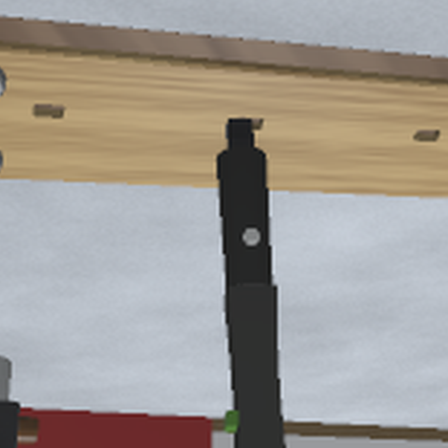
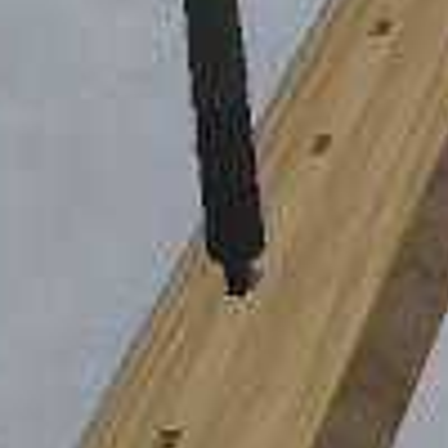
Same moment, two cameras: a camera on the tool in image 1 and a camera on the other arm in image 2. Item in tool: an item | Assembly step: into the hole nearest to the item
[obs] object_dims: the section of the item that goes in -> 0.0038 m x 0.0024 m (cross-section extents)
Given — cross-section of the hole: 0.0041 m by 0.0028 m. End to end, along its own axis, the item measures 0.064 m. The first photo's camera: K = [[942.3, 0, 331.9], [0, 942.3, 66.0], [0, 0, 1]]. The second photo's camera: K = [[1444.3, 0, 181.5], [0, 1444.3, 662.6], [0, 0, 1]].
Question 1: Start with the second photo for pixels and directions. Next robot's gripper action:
Swing the item's tail end 7° left and 4° farther from the camera, pivoting on its tip. Move the item 1 mm right and 1 mm farther from the camera. Then guide it straight in.
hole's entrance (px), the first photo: (248, 124)
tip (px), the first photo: (239, 122)
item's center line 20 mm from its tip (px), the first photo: (246, 247)
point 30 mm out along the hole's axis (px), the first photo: (268, 303)
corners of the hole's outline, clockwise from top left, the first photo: (237, 117), (264, 119), (260, 130), (233, 129)
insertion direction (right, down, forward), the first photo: [-0.14, -0.72, 0.68]
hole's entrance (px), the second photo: (249, 281)
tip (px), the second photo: (240, 287)
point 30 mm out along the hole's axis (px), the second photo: (190, 54)
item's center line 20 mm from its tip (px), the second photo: (225, 144)
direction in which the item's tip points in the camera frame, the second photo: [0.11, 0.59, 0.80]
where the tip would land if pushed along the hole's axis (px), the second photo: (240, 289)
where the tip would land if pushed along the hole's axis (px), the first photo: (238, 120)
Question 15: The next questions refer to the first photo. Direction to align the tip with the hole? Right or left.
right
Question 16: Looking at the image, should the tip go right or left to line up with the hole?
right
